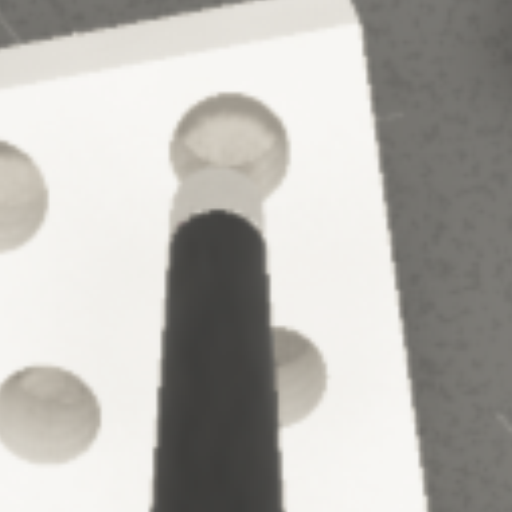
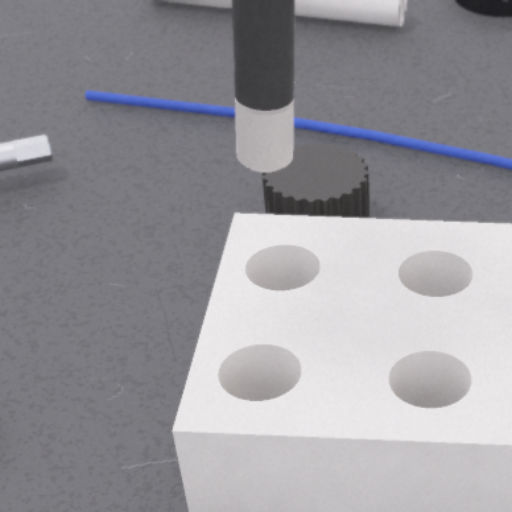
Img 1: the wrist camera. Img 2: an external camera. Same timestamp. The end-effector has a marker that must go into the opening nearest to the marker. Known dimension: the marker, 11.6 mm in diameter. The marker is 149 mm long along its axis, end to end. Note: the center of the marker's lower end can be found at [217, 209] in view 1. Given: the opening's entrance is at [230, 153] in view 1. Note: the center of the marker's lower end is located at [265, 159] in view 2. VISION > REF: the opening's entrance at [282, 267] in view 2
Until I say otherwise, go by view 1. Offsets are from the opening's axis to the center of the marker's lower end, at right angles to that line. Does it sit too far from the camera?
No.

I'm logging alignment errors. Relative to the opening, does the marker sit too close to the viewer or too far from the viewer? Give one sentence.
It sits too close to the viewer.

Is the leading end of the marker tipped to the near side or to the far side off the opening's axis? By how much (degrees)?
near side, 4.4°

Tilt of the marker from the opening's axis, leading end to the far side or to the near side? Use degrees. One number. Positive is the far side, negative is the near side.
-4.4

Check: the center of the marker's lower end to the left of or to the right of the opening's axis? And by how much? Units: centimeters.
left, 0.17 cm

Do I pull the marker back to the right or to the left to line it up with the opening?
right
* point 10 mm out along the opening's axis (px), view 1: [230, 173]
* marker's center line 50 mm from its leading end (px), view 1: [217, 405]
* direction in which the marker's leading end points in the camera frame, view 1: [0.00, -0.54, 0.84]
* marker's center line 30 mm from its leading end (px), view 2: [263, 23]
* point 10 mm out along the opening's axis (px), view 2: [279, 231]
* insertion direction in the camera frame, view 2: [-0.02, 0.72, 0.69]
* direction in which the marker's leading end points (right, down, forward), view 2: [-0.10, 0.71, 0.70]
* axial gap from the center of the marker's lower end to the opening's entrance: 2.93 cm
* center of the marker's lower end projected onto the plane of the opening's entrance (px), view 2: [275, 270]
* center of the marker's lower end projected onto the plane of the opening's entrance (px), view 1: [217, 145]
